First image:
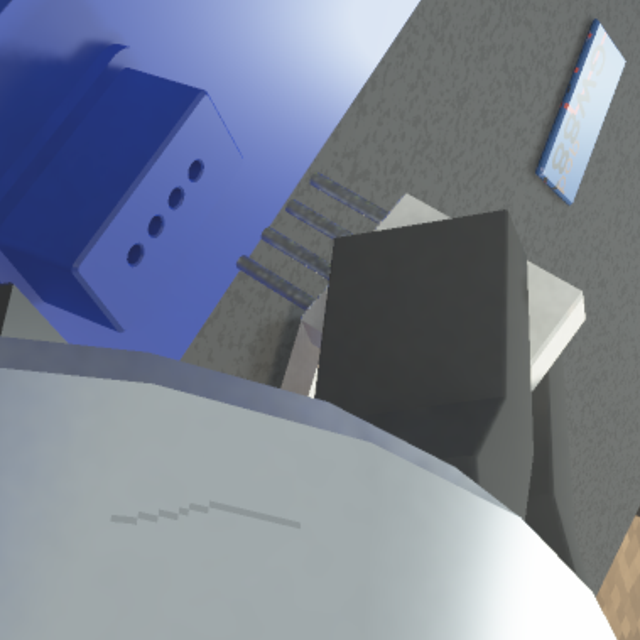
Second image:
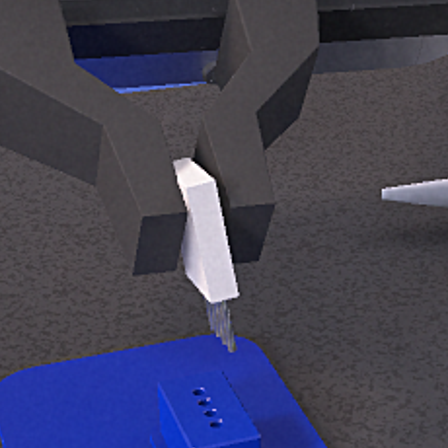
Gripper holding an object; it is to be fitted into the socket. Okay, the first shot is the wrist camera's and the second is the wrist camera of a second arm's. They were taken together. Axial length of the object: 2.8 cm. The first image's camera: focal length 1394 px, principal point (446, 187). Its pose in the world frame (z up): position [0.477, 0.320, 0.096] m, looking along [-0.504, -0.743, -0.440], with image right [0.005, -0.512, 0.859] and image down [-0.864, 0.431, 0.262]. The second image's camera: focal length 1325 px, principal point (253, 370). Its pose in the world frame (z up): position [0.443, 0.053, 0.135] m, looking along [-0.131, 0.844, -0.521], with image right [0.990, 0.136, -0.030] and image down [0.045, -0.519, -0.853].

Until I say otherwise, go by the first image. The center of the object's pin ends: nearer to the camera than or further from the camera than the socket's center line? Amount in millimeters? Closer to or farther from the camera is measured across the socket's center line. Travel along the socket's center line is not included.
Nearer, 1.9 mm
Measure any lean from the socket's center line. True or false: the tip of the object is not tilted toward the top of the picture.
False
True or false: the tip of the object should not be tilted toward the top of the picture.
True
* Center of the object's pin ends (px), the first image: (278, 219)
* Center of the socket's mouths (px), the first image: (166, 212)
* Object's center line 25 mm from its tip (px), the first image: (502, 353)
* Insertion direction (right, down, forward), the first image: [-0.86, -0.26, 0.44]
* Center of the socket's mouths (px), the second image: (207, 407)
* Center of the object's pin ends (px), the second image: (223, 339)
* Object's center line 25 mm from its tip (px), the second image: (191, 192)
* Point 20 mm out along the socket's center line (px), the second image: (201, 301)
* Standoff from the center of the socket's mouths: 13.4 mm
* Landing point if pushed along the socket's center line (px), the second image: (226, 409)
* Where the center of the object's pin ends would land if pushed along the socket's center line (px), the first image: (164, 181)
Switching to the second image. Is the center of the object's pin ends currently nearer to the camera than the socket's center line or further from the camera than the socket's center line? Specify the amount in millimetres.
Nearer, 0.9 mm
